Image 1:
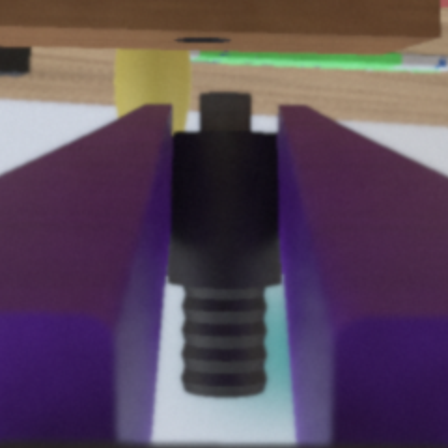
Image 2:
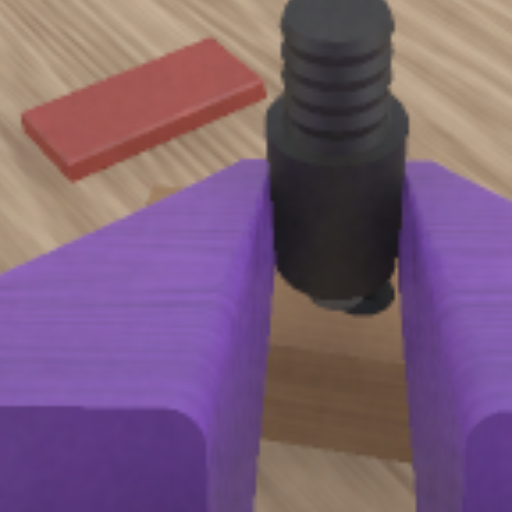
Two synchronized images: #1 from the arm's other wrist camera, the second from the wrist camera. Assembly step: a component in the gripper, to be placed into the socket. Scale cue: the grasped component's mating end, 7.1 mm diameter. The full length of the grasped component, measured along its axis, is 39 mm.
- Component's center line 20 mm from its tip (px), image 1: (224, 245)
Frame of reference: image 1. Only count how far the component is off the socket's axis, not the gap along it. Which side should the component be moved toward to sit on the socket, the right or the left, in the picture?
left
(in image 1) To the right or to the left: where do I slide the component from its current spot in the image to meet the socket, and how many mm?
To the left, 3.2 mm
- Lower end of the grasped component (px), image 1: (225, 93)
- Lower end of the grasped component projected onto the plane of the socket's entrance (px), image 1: (225, 34)
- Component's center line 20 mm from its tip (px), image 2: (336, 156)
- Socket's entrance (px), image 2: (362, 292)
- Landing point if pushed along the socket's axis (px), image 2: (335, 336)
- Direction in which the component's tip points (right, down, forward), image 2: [0.01, 0.81, 0.59]
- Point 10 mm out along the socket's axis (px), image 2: (363, 233)
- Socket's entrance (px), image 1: (202, 40)
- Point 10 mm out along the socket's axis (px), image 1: (202, 111)
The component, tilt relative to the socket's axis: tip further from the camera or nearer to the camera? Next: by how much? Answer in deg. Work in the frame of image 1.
0 deg
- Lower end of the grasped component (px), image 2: (336, 289)
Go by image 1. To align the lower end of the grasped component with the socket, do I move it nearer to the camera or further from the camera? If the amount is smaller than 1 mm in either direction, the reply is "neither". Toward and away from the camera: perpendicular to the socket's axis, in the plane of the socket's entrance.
Further
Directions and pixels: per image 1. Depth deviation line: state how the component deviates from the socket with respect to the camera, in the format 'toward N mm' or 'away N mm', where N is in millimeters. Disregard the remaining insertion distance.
toward 7.4 mm
